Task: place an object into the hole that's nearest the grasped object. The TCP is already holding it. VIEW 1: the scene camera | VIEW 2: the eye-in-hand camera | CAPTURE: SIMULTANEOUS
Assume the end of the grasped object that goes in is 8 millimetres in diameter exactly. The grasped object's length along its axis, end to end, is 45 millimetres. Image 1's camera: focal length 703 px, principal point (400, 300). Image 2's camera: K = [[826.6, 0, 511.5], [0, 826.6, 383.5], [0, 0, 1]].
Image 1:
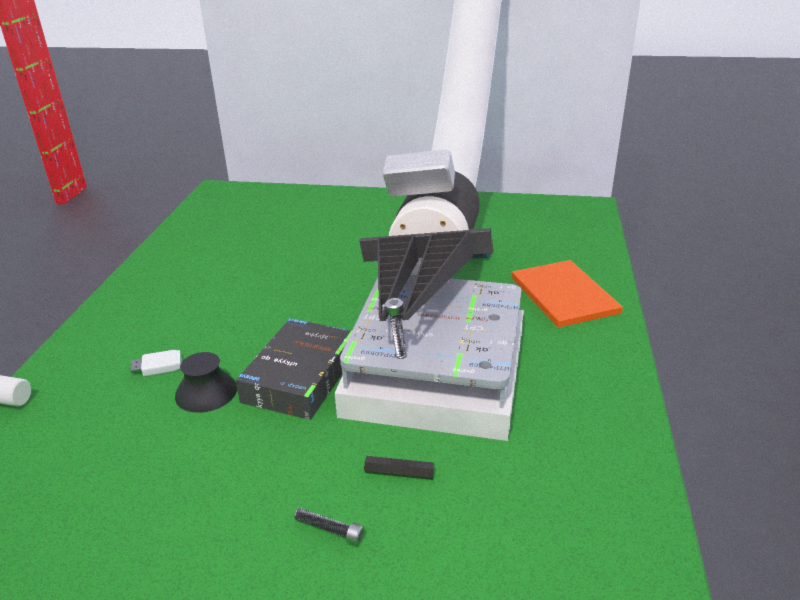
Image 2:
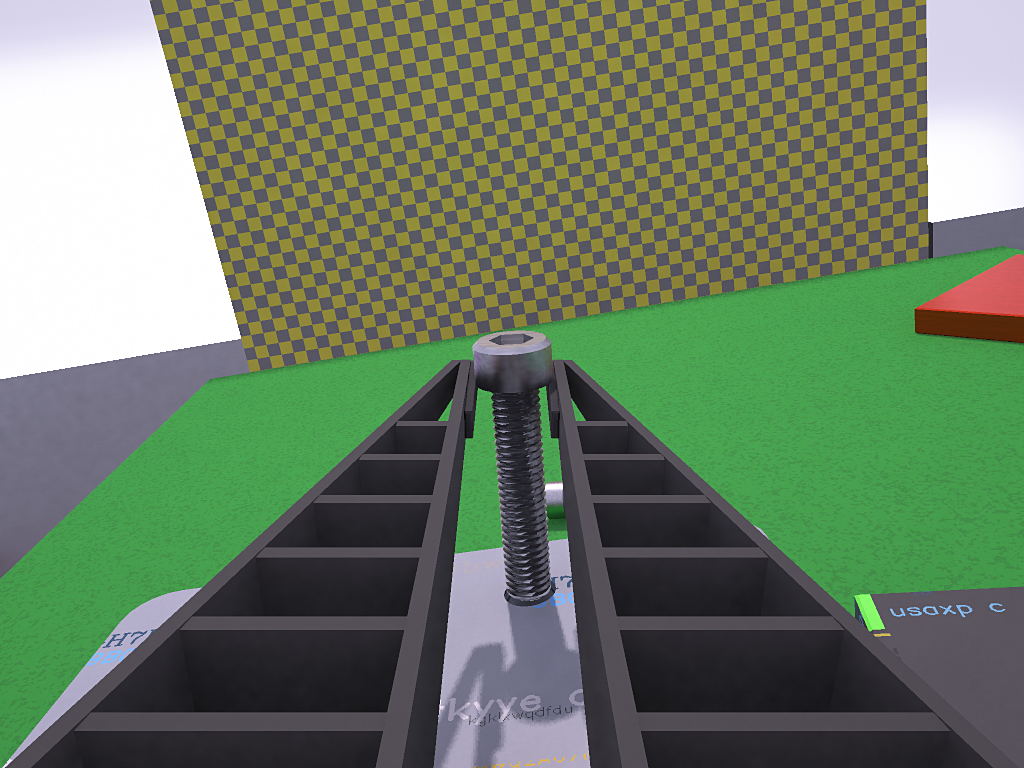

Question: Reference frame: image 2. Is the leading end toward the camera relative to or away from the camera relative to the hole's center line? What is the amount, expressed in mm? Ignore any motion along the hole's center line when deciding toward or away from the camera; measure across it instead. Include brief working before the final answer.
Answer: Image 2: leading end at (528, 589), hole at (529, 591)
Image 1: leading end at (401, 354), hole at (400, 355)
Let g be the gap along the axis, d the offset away from image 2's camera, and s the offset to the right in image 2
s ≈ -0.1 mm
In image 2 it looks 0.4 mm out along the axis: 0.85 g + 0.53 d = 0.4
In image 1 it looks 0.4 mm out along the axis: 0.8 g - 0.6 d + 0.08 s = 0.4
Solving: g = 0.5 mm, d = 0.0 mm
Final answer: 0.0 mm
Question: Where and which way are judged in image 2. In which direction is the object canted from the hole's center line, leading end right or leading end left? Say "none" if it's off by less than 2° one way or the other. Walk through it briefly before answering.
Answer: Leading end at (528, 589)
30 mm back along its center line: (517, 426)
If it were straight, that would be at (500, 428)
The difference has a component of 17.3 px right
At about 6.19 px/mm, that's 17.3 / 6.19 = 2.8 mm
Its top leans asin(2.8 / 30) = 5° that way, so its leading end points left
Final answer: left
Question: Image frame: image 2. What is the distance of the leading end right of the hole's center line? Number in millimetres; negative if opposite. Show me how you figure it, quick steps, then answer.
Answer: Leading end at (528, 589), hole at (529, 591)
Gap along the axis ≈ 0.5 mm
Pushed straight in, it lands at (529, 591)
Its miss has a component of 0.7 px left
Scale that way ≈ 5.79 px/mm
Offset = 0.7 / 5.79 = 0.1 mm
Final answer: -0.1
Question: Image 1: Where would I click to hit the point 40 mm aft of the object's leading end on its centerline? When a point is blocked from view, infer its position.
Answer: (394, 307)
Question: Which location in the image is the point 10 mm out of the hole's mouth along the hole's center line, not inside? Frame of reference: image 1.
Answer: (400, 343)
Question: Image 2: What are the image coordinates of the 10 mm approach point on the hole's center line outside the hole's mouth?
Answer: (520, 540)
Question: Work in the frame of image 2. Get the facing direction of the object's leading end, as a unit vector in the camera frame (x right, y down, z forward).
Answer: [0.07, 0.95, 0.30]
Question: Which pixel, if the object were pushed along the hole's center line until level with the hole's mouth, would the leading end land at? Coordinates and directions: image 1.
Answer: (401, 355)
